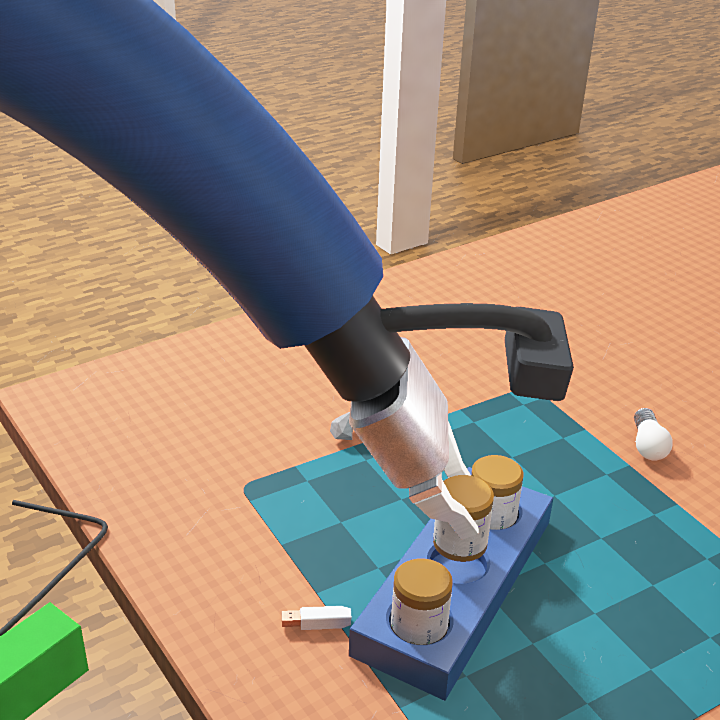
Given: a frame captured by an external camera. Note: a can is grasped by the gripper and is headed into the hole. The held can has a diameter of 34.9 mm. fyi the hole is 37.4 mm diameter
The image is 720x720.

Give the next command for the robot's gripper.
It's lined up and straight, so push it straight in.
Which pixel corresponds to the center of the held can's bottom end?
(459, 544)
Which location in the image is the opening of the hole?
(458, 560)
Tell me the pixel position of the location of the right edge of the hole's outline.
(487, 564)
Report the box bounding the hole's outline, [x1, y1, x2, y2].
[430, 540, 487, 581]
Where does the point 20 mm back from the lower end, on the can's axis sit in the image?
(462, 521)
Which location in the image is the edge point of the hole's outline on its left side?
(430, 556)
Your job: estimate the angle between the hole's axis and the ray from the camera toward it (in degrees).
46
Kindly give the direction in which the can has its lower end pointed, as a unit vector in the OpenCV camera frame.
[-0.03, 0.83, 0.55]
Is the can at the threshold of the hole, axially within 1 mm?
no
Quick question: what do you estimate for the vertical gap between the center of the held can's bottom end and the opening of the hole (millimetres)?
14.0
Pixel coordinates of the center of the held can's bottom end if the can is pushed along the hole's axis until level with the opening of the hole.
(458, 560)
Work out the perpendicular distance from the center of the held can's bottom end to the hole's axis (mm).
0.3
